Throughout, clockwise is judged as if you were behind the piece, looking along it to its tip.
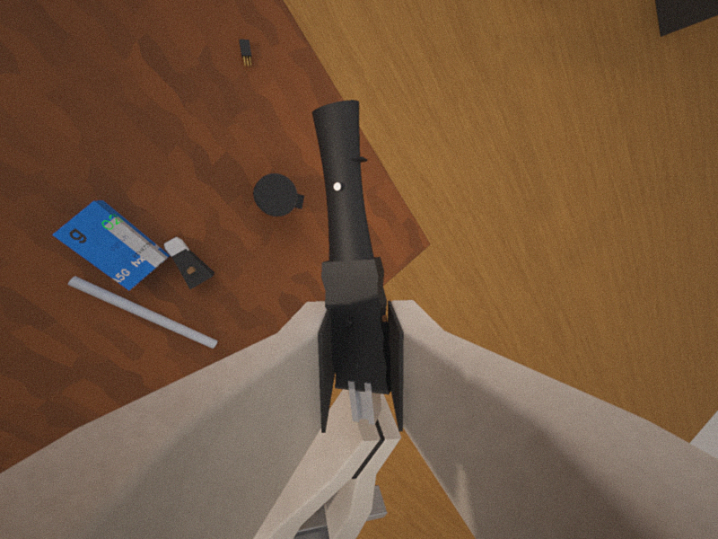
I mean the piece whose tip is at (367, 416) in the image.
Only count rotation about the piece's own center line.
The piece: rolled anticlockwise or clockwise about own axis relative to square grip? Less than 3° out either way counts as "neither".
Clockwise
